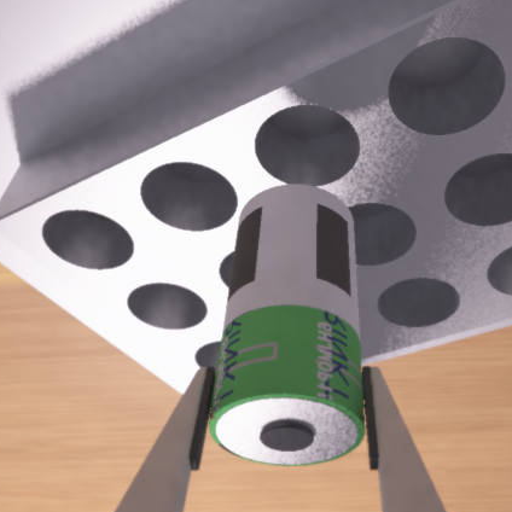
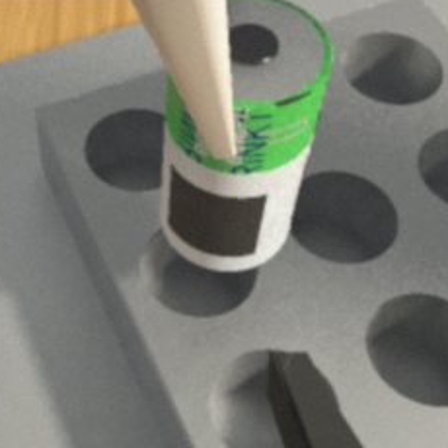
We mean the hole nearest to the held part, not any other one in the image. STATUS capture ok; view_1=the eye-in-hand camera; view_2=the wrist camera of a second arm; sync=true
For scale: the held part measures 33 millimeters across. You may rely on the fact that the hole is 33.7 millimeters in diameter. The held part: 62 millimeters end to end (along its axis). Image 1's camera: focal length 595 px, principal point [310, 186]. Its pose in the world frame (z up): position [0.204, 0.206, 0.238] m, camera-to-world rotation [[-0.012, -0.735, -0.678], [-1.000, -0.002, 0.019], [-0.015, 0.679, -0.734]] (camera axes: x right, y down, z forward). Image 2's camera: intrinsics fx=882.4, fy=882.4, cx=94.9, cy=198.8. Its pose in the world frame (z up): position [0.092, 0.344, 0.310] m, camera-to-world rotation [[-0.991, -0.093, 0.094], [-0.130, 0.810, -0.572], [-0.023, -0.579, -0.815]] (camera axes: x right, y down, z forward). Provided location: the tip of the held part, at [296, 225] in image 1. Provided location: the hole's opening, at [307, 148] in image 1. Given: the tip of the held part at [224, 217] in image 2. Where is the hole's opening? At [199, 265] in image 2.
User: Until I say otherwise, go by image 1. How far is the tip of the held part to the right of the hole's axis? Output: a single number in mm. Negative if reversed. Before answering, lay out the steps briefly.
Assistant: Leading end at [296, 225], hole at [307, 148]
Gap along the axis ≈ 29.4 mm
Pushed straight in, it lands at [299, 159]
Its miss has a component of 7.4 px left
Scale that way ≈ 3.12 px/mm
Offset = 7.4 / 3.12 = 2.4 mm
Final answer: -2.4
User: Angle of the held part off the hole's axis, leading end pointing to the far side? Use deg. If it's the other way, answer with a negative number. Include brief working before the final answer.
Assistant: Leading end at [296, 225]
50 mm back along its center line: [289, 386]
If it were straight, that would be at [288, 387]
The difference has a component of 1.3 px to the near side
At about 2.25 px/mm, that's 1.3 / 2.25 = 0.6 mm
Its tail end leans asin(0.6 / 50) = 1° that way, so its leading end points to the far side
Final answer: 1
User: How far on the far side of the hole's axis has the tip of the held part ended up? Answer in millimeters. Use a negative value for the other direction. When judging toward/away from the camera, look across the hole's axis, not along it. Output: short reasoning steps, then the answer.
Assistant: Image 1: leading end at [296, 225], hole at [307, 148]
Image 2: leading end at [224, 217], hole at [199, 265]
Let g be the gap along the axis, d the offset away from image 1's camera, and s the offset to the right in image 1
s ≈ -2.4 mm
In image 1 it looks 22.2 mm out along the axis: 0.63 g + 0.78 d + 0.01 s = 22.2
In image 2 it looks 4.7 mm across the axis (right is positive): 1.0 d - 0.01 s = 4.7
Solving: g = 29.5 mm, d = 4.7 mm
Final answer: 4.7
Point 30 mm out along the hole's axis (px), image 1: [304, 216]
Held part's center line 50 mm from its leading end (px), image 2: [244, 84]
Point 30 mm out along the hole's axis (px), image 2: [207, 205]
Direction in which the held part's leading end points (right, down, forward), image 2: [0.03, 0.58, 0.81]
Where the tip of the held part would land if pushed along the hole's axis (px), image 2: [214, 274]
